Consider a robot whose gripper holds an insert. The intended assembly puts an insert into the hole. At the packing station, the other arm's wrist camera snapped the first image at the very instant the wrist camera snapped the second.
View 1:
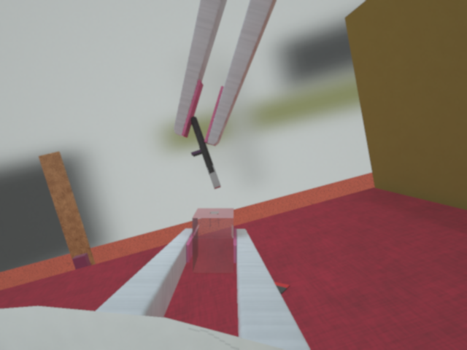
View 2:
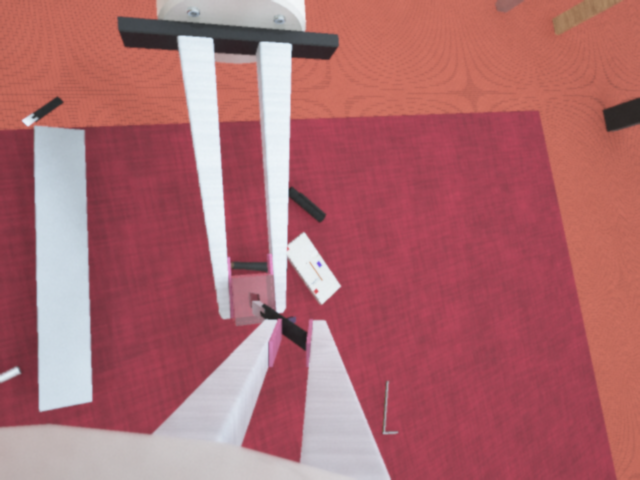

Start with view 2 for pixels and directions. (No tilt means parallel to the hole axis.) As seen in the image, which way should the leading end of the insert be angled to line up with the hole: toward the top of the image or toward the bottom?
bottom
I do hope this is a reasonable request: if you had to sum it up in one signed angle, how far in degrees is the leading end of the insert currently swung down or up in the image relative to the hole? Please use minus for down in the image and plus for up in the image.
+14°
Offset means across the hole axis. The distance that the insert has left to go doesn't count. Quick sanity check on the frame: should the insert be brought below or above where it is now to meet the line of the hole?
Above
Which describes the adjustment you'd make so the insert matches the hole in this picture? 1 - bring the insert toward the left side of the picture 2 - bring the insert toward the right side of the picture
2
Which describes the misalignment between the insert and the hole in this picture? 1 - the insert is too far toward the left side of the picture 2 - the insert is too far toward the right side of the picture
1
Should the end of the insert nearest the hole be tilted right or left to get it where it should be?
right
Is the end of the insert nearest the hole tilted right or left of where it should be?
left
